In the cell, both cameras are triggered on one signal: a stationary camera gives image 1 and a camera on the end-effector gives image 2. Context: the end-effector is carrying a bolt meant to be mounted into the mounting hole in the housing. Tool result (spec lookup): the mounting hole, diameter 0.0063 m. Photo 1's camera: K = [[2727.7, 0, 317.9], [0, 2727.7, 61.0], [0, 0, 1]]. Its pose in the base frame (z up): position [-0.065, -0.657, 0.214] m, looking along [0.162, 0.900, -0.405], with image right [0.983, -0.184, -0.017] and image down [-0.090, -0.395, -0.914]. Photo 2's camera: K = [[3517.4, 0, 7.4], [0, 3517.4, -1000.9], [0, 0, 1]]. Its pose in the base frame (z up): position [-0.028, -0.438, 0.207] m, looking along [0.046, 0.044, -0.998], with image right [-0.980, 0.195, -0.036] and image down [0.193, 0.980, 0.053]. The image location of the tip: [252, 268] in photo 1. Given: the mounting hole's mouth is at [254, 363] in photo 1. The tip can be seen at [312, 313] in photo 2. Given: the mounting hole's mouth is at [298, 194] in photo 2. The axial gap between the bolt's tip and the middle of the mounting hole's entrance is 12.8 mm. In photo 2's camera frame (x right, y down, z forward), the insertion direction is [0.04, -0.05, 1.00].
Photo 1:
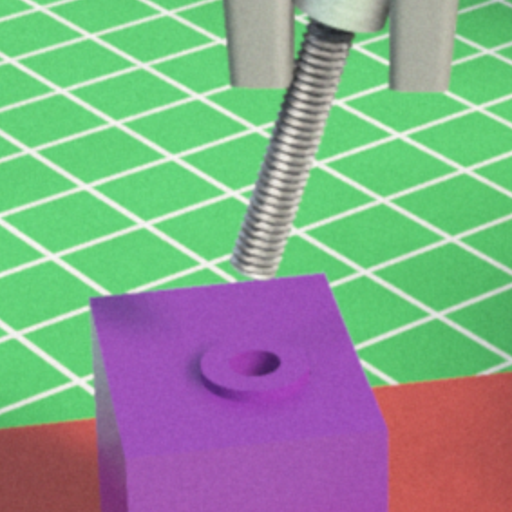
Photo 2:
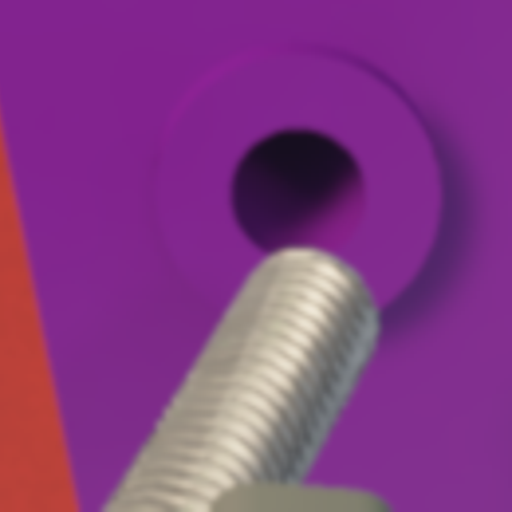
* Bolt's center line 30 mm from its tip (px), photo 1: [327, 41]
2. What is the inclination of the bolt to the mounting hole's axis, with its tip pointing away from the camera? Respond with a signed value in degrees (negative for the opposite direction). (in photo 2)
-1
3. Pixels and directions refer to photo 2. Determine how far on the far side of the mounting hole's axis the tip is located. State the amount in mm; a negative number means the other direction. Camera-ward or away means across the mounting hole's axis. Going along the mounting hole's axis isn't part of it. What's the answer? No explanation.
0
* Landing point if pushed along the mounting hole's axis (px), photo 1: [254, 363]
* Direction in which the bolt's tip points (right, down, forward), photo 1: [-0.30, 0.89, 0.34]
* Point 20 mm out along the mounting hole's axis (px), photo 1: [250, 214]
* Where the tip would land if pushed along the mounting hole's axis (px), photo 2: [298, 194]
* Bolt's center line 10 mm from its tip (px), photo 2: [245, 427]
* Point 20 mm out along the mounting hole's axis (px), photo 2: [321, 388]
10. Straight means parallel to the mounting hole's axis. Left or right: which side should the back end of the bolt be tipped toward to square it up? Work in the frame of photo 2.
Right
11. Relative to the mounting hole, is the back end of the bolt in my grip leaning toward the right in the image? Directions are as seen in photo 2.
No
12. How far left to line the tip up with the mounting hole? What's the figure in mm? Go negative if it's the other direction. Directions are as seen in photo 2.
0
